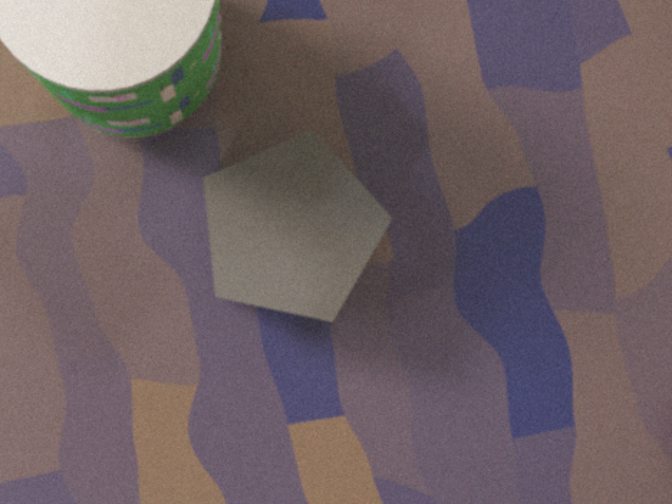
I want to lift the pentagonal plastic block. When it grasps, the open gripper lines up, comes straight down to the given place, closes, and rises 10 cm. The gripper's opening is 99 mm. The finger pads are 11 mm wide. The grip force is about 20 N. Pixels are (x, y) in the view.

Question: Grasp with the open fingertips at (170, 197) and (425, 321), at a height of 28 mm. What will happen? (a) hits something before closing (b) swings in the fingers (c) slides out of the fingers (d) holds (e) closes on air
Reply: d
